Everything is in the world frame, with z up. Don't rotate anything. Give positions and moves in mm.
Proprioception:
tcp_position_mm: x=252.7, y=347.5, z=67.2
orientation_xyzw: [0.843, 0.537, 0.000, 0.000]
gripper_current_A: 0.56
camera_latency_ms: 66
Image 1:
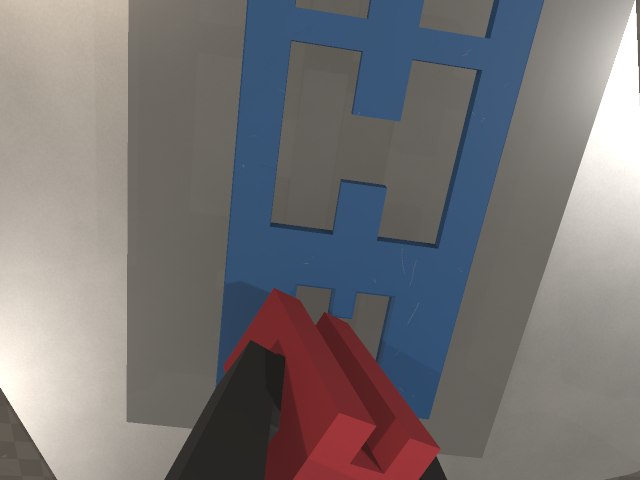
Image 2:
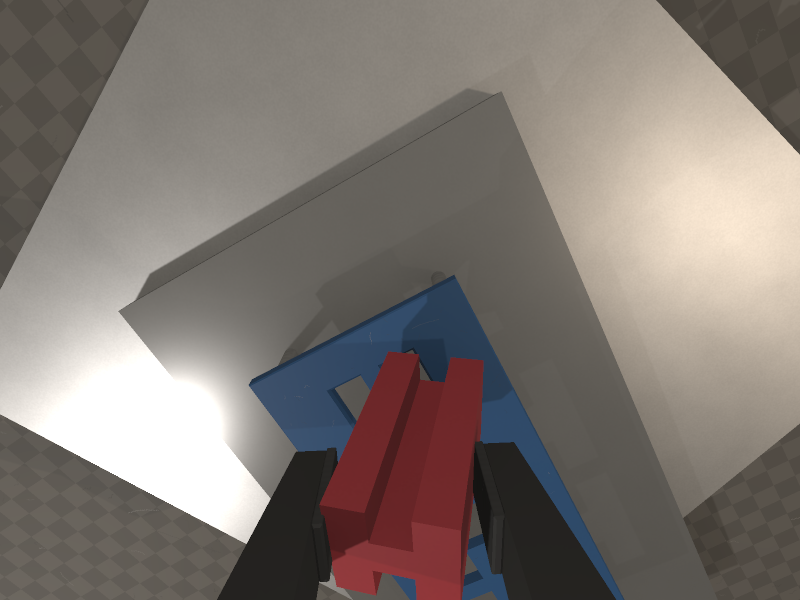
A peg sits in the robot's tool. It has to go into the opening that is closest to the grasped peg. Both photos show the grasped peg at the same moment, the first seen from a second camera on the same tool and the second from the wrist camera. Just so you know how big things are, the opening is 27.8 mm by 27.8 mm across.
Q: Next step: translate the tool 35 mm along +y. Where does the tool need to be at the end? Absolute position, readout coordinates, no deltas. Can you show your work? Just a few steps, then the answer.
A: Now at x=252.7, y=347.5, z=67.2
Move by x=0.0, y=35.0, z=0.0
x: 252.7 + 0.0 = 252.7
y: 347.5 + 35.0 = 382.5
z: 67.2 + 0.0 = 67.2
=> x=252.7, y=382.5, z=67.2
